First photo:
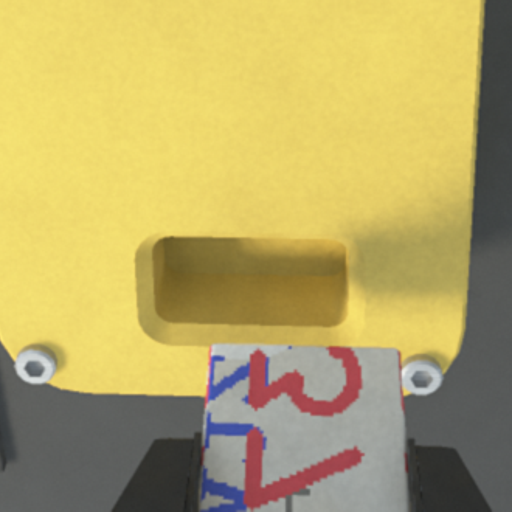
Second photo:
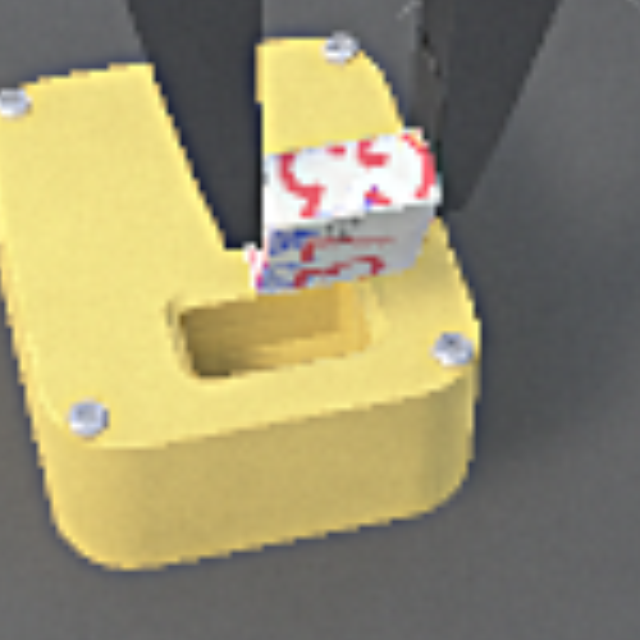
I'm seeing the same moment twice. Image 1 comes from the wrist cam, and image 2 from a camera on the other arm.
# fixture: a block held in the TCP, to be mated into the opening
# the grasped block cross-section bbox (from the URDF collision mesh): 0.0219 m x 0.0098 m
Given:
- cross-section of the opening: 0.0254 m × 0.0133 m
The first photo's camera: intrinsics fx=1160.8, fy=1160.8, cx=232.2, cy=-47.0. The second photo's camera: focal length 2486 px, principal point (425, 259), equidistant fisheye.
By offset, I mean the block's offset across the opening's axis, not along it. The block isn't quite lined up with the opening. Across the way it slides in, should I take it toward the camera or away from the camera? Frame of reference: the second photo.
toward
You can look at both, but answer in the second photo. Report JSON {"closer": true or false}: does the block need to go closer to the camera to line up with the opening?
{"closer": true}
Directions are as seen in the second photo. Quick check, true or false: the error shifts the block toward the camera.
False
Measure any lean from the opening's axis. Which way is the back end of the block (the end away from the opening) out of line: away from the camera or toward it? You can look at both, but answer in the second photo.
Toward it
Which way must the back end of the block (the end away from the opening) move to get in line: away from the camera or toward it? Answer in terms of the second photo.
Away from the camera
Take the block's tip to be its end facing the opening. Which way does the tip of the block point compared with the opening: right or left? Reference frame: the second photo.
Left
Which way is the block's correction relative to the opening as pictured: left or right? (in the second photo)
Left
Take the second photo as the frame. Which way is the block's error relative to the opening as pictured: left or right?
Right
